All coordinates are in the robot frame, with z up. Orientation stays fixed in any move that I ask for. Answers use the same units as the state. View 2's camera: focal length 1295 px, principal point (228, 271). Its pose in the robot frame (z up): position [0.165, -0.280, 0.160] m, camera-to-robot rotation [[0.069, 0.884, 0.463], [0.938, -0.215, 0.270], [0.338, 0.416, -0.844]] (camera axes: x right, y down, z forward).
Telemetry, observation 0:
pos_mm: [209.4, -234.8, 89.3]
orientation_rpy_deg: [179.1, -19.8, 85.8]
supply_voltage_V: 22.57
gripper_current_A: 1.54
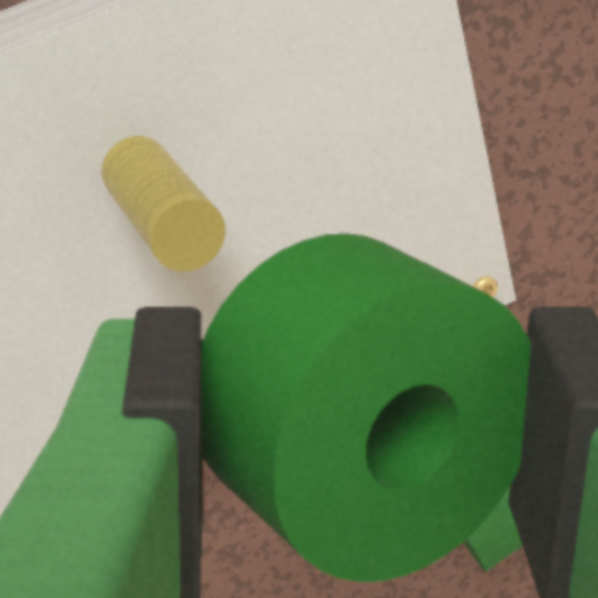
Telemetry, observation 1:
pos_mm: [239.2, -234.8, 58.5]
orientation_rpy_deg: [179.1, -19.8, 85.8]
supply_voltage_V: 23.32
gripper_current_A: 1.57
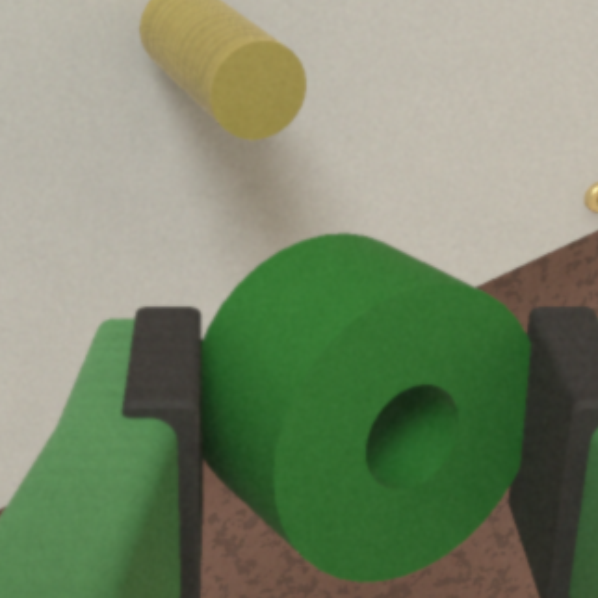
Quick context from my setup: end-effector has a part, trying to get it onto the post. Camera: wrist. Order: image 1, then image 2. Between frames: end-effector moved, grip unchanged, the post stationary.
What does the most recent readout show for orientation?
[179.1, -19.8, 85.8]
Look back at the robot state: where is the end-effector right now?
[239.2, -234.8, 58.5]
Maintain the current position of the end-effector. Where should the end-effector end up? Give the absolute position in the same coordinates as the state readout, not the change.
[239.2, -234.8, 58.5]
